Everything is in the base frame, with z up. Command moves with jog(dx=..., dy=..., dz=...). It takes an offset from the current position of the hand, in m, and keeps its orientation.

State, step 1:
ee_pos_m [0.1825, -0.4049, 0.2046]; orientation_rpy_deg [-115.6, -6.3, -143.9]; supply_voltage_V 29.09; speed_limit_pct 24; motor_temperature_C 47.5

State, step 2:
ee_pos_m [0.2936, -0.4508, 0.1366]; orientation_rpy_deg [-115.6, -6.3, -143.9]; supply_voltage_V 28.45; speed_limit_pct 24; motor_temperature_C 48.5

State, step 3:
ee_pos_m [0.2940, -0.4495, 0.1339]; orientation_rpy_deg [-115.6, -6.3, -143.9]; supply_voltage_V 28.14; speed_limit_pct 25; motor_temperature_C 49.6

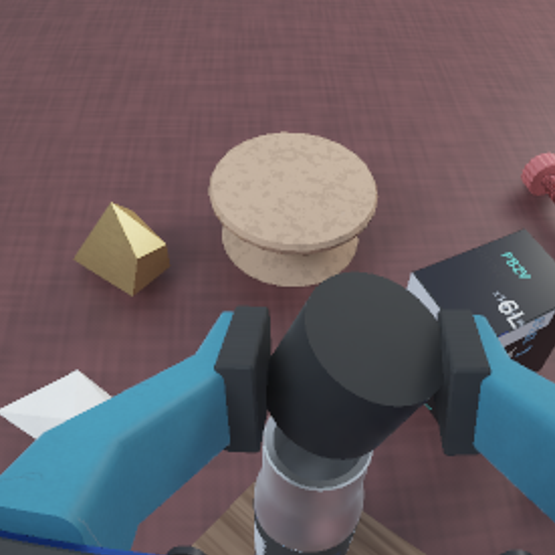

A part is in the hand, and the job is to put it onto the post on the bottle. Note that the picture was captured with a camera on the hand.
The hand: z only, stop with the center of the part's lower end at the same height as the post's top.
jog(dx=0.0000, dy=0.0000, dz=-0.0150)
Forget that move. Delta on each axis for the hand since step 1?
[0.1115, -0.0446, -0.0707]
